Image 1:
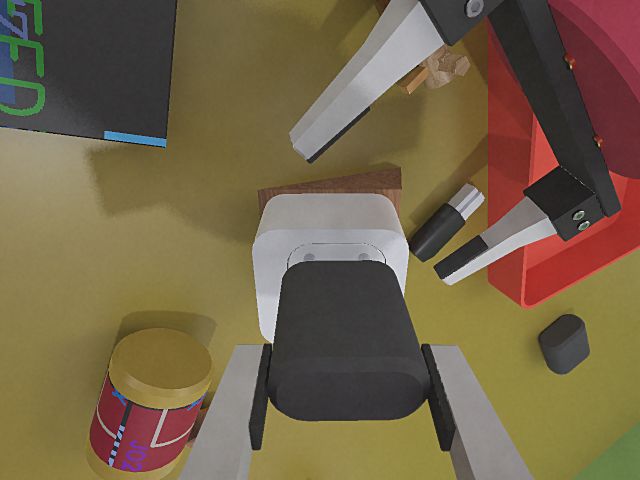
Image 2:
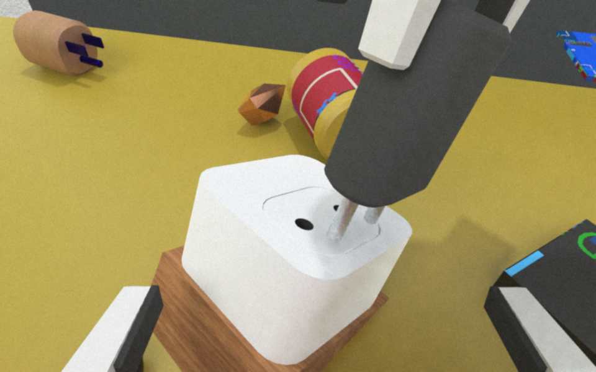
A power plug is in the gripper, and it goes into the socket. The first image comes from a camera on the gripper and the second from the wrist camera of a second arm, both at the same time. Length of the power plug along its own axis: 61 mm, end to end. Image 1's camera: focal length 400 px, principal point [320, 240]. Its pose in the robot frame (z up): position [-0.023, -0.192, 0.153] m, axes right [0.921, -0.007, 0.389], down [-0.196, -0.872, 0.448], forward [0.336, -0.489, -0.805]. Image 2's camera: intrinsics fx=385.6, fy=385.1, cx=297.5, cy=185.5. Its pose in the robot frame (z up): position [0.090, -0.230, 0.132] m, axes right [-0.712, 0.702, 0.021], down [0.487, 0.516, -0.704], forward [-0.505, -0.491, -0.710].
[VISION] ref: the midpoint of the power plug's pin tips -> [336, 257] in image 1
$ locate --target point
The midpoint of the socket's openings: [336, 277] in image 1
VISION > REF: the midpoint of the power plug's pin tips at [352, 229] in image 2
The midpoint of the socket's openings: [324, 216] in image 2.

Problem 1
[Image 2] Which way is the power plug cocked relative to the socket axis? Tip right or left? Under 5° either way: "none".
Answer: none
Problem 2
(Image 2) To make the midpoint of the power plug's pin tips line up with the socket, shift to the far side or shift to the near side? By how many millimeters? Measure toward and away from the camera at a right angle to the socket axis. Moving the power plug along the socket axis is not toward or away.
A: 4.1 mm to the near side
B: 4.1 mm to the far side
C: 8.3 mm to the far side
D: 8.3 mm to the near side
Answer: B
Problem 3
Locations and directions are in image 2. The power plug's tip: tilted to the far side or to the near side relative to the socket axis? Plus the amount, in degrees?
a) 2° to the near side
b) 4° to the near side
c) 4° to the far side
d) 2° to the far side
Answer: d
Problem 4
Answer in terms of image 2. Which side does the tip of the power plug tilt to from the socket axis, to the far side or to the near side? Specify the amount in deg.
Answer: 2° to the far side
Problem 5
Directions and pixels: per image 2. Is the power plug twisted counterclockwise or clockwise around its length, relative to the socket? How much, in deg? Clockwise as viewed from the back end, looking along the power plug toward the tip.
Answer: 0°
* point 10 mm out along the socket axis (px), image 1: [337, 293]
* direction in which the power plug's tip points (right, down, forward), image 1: [-0.01, -0.46, 0.89]
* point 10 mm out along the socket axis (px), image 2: [335, 189]
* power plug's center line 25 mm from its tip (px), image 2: [389, 154]
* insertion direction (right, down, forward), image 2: [-0.30, 0.84, 0.45]
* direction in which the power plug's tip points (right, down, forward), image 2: [-0.31, 0.82, 0.48]
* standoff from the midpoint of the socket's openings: 2.4 mm
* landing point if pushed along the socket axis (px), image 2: [349, 235]
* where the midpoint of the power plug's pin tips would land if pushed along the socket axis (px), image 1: [336, 254]
